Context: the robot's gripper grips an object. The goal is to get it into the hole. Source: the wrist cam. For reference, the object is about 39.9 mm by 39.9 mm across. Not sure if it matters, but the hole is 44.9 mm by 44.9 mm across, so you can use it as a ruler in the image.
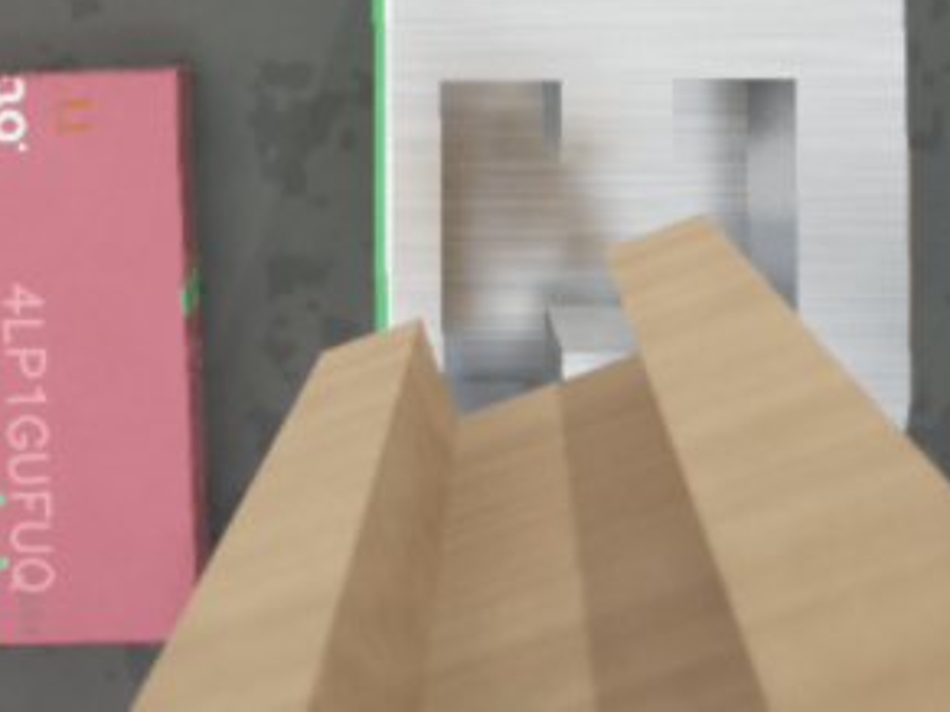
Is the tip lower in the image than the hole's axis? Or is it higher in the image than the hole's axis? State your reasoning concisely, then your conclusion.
Tip at x=586, y=477, hole at x=618, y=256
Gap along the axis ≈ 46.8 mm
Pushed straight in, it lands at x=546, y=361
Its miss has a component of 105.9 px down in the image
Scale that way ≈ 7.94 px/mm
Offset = 105.9 / 7.94 = 13.3 mm
Answer: lower

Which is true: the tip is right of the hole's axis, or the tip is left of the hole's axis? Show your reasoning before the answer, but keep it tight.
Tip at x=586, y=477, hole at x=618, y=256
Gap along the axis ≈ 46.8 mm
Pushed straight in, it lands at x=546, y=361
Its miss has a component of 72.5 px left
Scale that way ≈ 7.94 px/mm
Offset = 72.5 / 7.94 = 9.1 mm
Answer: left

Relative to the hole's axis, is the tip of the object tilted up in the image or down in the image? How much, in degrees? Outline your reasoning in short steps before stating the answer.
Tip at x=586, y=477
30 mm back along its center line: x=604, y=594
If it were straight, that would be at x=628, y=598
The difference has a component of 3.9 px up in the image
At about 12.97 px/mm, that's 3.9 / 12.97 = 0.3 mm
Its back end leans asin(0.3 / 30) = 1° that way, so its tip points down in the image
Answer: down, 1°

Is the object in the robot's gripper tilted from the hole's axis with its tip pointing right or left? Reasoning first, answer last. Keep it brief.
Tip at x=586, y=477
30 mm back along its center line: x=604, y=594
If it were straight, that would be at x=628, y=598
The difference has a component of 23.5 px left
At about 12.93 px/mm, that's 23.5 / 12.93 = 1.8 mm
Its back end leans asin(1.8 / 30) = 3° that way, so its tip points right
Answer: right

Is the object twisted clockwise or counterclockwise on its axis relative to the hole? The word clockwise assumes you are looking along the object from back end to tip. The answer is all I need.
counterclockwise

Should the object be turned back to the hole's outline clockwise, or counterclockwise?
clockwise
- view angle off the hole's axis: 12°
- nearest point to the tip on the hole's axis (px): x=680, y=340
